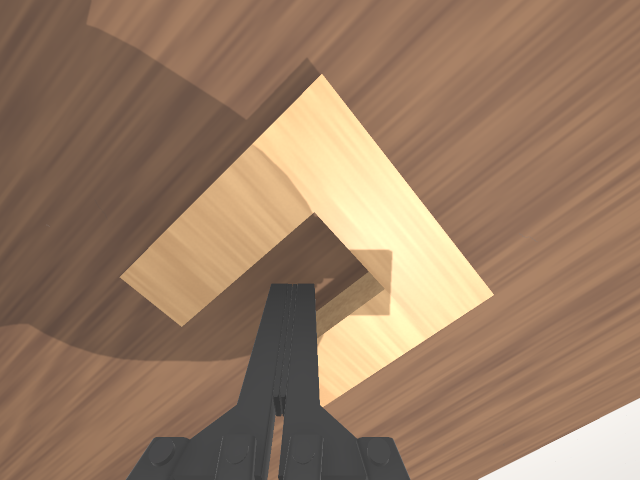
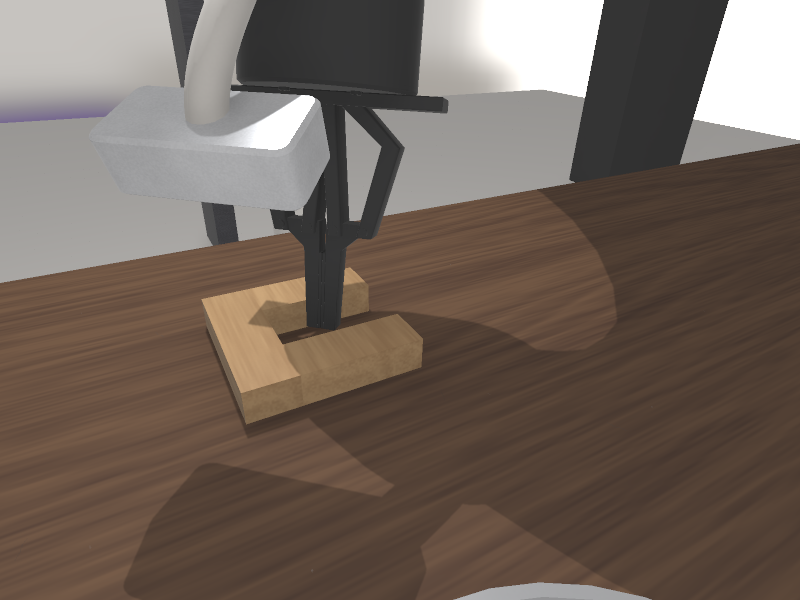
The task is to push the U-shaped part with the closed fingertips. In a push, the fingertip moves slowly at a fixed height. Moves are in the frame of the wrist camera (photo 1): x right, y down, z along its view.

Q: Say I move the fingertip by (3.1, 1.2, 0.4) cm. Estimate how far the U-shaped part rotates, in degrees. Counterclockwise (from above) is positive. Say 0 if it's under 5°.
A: 18
